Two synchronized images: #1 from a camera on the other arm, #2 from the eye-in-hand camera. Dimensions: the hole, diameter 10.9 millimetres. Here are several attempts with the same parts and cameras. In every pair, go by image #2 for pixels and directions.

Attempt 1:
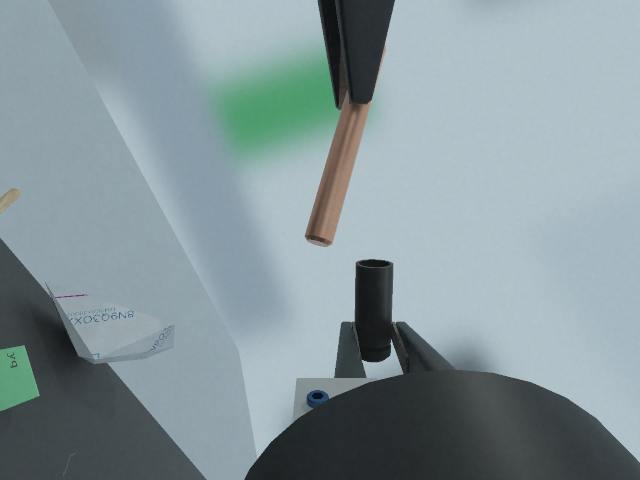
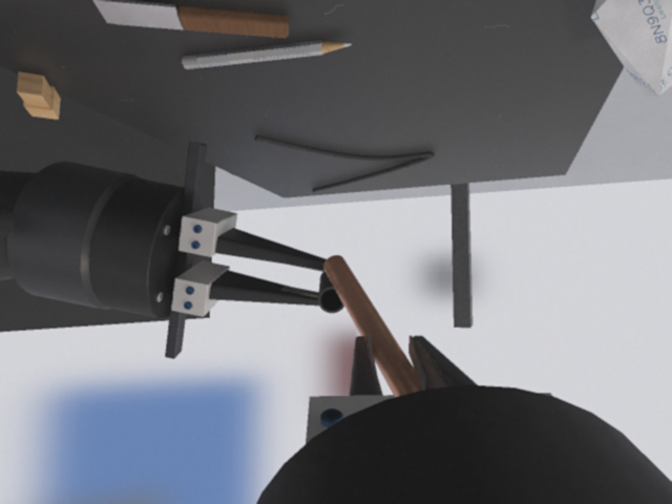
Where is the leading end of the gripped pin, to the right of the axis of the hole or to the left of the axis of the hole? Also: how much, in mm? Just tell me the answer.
0.8 mm right
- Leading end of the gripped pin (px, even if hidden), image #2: (333,262)
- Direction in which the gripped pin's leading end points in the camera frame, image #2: [-0.33, -0.53, 0.78]

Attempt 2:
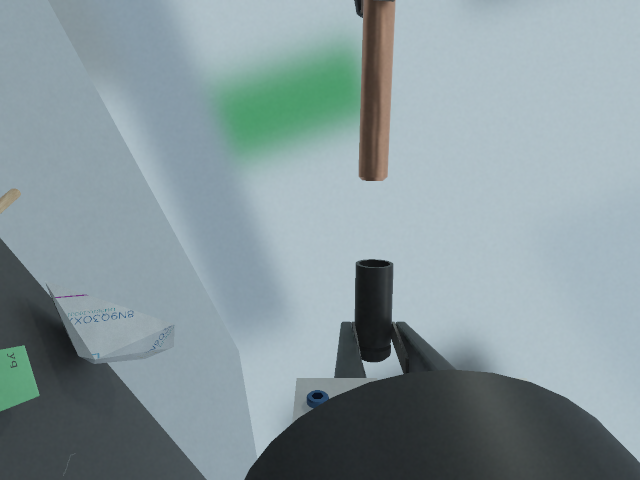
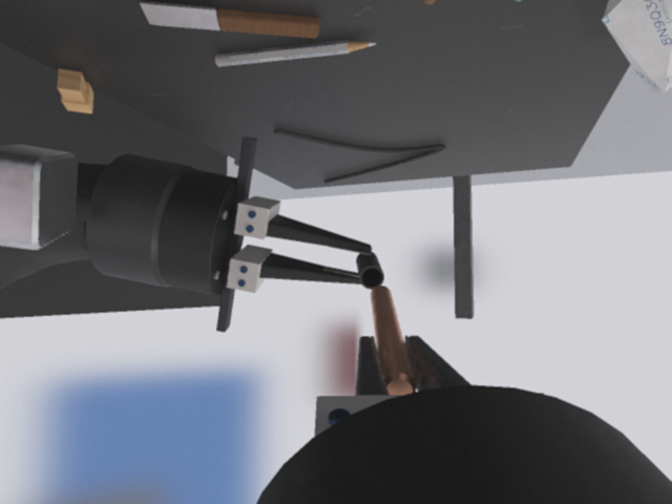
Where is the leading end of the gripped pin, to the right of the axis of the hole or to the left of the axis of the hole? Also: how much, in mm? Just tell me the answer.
1.6 mm right
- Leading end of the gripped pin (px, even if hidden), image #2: (380,294)
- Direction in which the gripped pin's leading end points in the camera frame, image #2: [0.04, -0.24, 0.97]

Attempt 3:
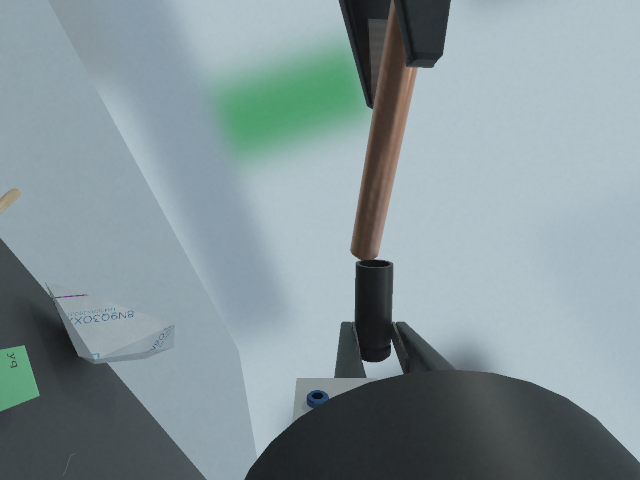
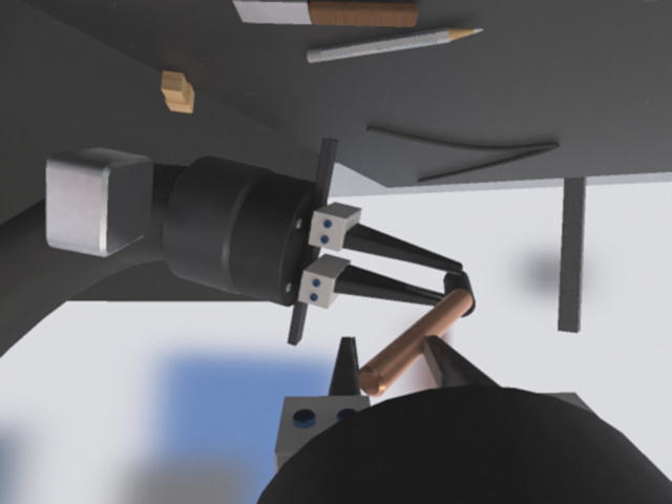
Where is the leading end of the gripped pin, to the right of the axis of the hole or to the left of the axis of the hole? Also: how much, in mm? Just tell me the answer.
1.2 mm right
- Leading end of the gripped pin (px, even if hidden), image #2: (462,298)
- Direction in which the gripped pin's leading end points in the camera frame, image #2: [0.58, -0.23, 0.79]

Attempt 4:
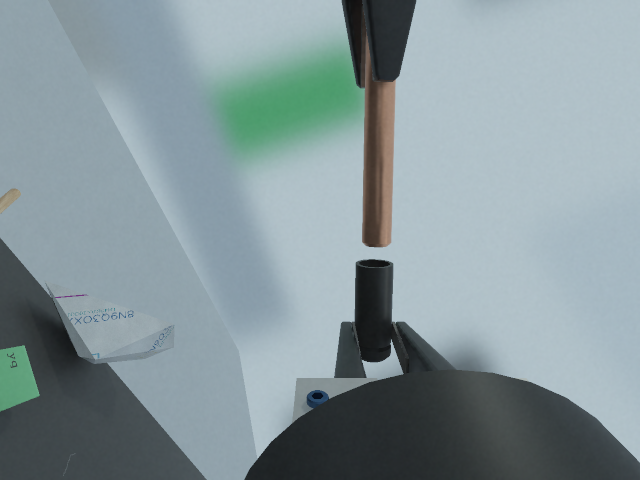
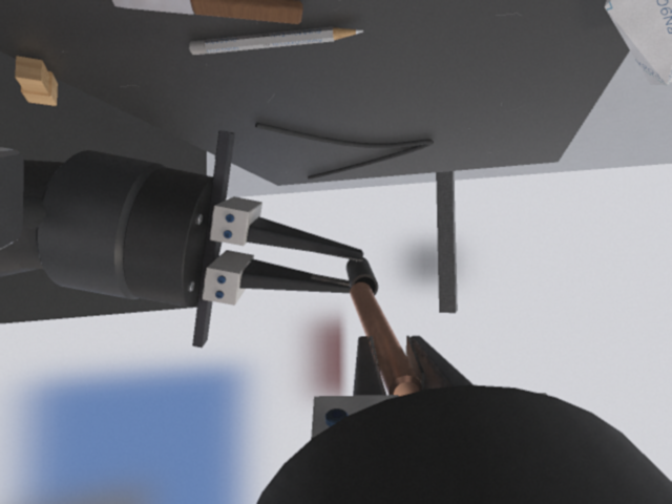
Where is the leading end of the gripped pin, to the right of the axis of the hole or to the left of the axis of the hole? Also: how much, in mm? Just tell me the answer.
2.7 mm left
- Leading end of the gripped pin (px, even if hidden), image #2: (360,291)
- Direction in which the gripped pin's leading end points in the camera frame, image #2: [-0.11, -0.27, 0.96]

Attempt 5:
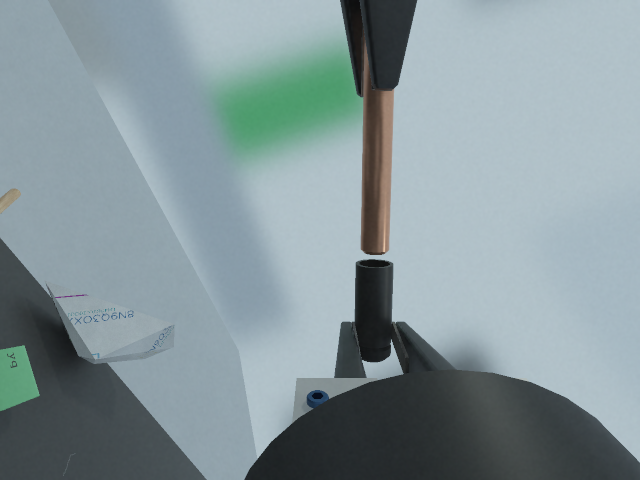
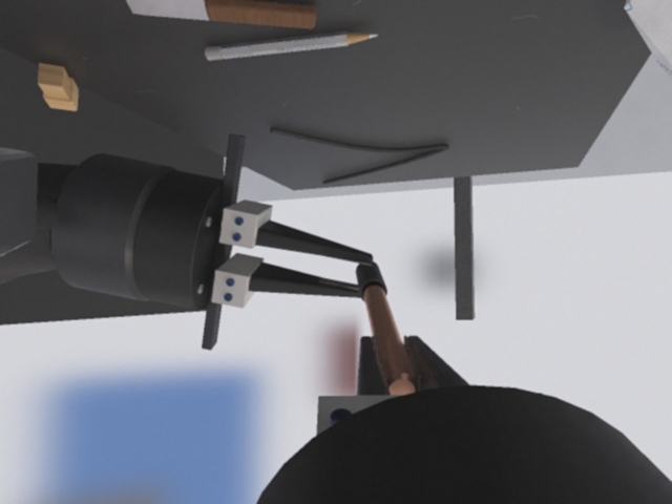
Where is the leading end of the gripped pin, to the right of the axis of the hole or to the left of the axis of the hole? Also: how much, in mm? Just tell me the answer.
0.0 mm
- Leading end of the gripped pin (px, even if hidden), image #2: (374,294)
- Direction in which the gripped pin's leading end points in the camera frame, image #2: [-0.01, -0.24, 0.97]

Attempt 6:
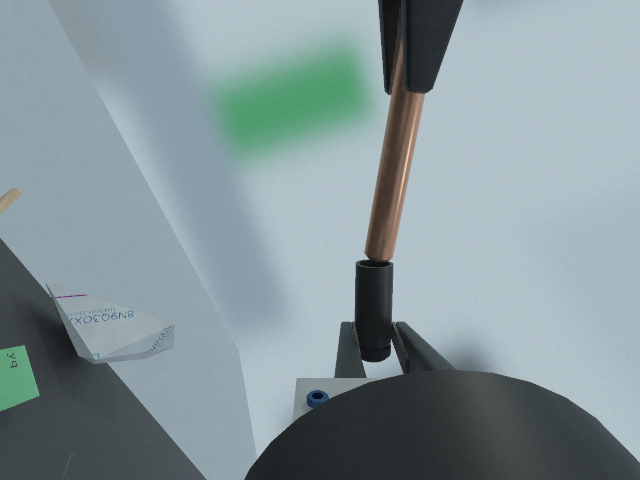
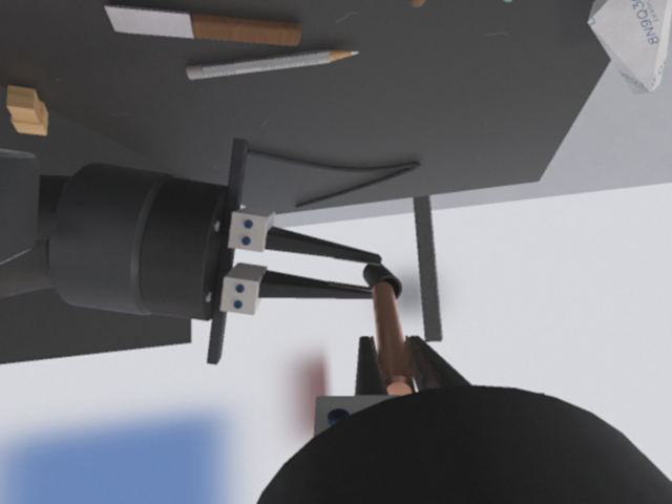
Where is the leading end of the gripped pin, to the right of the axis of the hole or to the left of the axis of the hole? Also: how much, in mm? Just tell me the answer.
3.4 mm left
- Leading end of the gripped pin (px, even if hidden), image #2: (382,291)
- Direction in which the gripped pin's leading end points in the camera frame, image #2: [0.05, -0.28, 0.96]
